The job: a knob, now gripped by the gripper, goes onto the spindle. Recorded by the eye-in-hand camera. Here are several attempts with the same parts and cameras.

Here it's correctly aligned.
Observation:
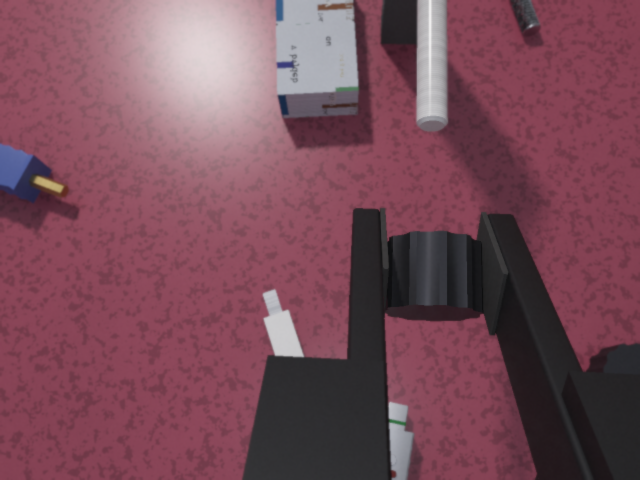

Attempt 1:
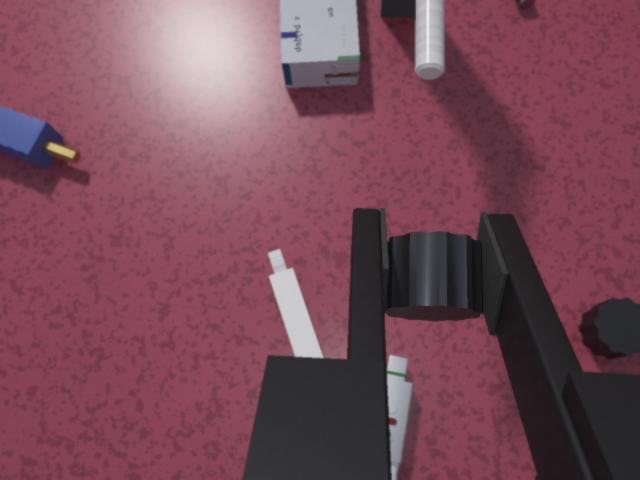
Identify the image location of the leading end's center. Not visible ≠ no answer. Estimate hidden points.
(431, 245)
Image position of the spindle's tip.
(429, 73)

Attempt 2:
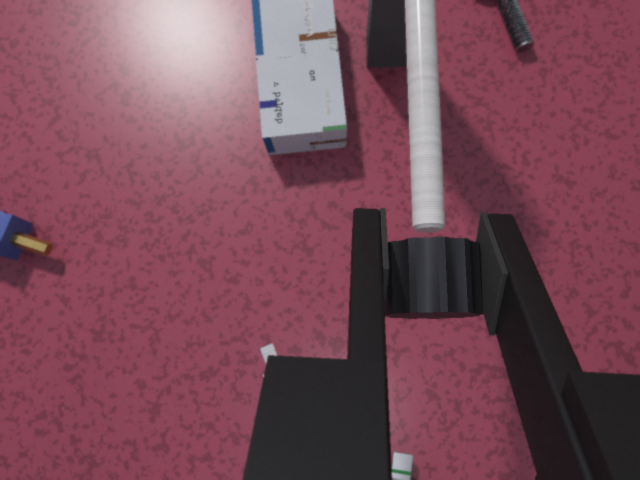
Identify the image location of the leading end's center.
(429, 246)
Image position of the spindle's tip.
(429, 229)

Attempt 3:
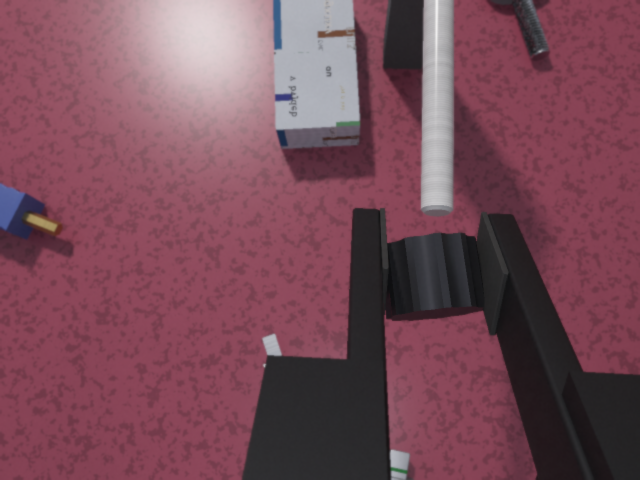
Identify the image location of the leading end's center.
(426, 245)
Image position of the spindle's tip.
(437, 213)

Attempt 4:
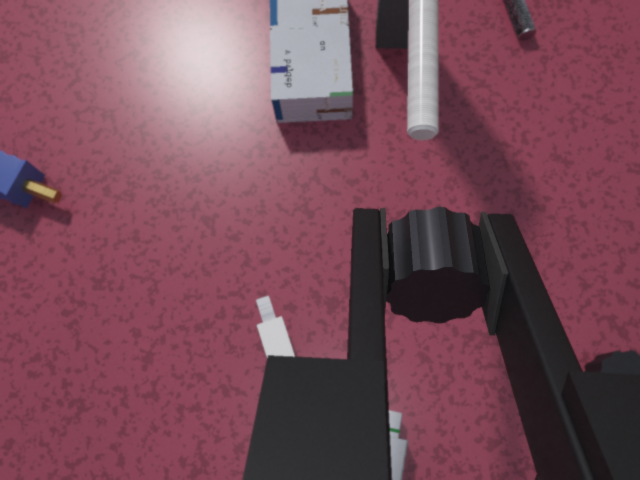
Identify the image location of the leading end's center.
(430, 238)
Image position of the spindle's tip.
(422, 134)

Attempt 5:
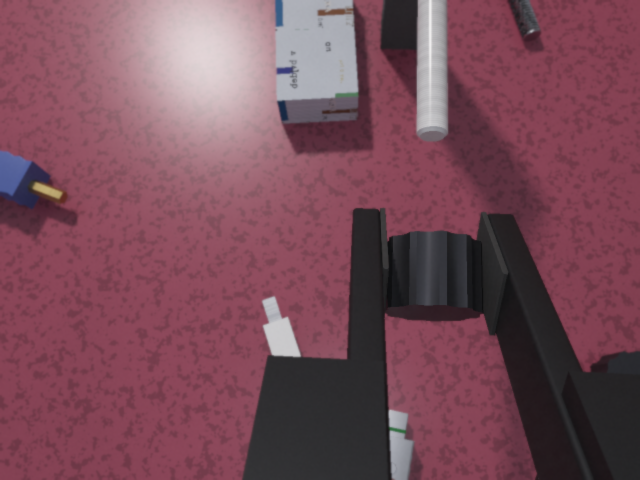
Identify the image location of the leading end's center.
(431, 244)
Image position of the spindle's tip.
(432, 136)
